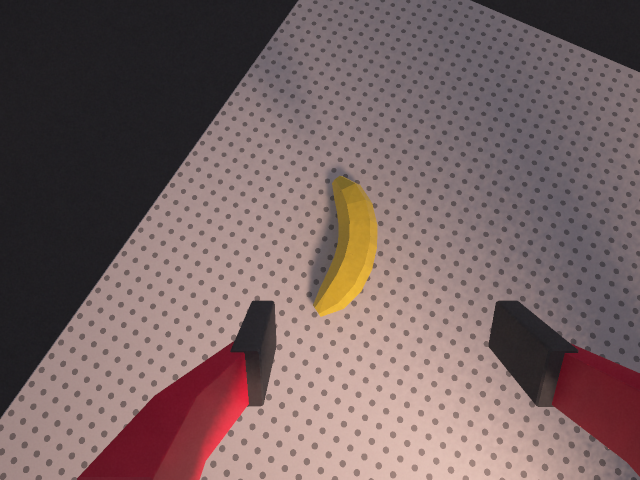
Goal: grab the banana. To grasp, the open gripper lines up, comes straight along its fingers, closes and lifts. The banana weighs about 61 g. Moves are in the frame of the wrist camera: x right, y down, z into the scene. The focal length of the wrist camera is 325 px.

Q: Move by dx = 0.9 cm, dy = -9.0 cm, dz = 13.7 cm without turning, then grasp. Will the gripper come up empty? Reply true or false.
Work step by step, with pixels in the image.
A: Open fingertips: [309, 167] and [411, 167]
Their height above the table: 3.4 cm
Way in: clear.
Between the pads: nothing. They close 1.1 cm to the side of it.
Answer: true

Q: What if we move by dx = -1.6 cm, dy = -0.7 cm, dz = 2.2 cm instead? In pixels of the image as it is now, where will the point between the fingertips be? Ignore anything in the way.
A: [337, 295]

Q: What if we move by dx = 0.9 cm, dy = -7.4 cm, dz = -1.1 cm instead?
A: [414, 118]

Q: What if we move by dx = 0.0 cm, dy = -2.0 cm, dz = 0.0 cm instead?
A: [383, 271]

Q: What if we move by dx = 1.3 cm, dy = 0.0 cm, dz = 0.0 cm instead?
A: [417, 324]
